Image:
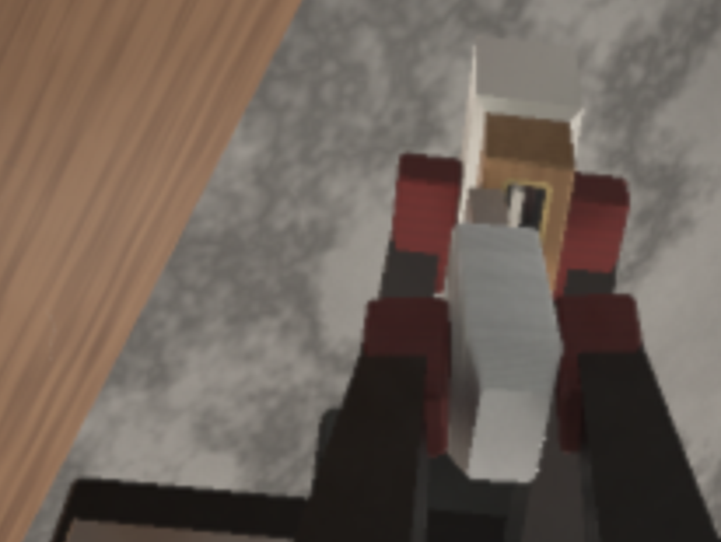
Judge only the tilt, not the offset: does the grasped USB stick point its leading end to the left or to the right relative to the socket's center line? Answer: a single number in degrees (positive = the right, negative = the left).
-4

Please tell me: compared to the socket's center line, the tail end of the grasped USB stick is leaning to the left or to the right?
right
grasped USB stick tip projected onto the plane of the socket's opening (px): (479, 222)
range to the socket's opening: 17.6 cm
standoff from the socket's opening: 2.0 mm
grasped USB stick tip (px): (479, 230)

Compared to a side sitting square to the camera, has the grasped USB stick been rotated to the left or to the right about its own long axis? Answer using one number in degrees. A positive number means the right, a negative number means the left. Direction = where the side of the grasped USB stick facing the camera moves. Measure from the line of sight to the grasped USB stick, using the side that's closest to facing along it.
+15

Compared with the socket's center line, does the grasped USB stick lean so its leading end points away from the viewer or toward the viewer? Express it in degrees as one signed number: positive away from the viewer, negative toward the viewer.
-1

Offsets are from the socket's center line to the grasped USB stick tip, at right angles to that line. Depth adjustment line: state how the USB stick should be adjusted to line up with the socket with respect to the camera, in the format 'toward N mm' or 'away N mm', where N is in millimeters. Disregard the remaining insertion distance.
away 1.0 mm

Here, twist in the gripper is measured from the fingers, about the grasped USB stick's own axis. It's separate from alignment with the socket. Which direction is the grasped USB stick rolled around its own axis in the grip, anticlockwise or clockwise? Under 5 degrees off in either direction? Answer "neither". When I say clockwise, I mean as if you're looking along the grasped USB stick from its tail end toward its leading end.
clockwise
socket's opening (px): (520, 229)
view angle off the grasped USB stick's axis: 30 degrees
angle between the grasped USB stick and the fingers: 4 degrees
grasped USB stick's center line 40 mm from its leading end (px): (507, 432)
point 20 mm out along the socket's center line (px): (523, 316)
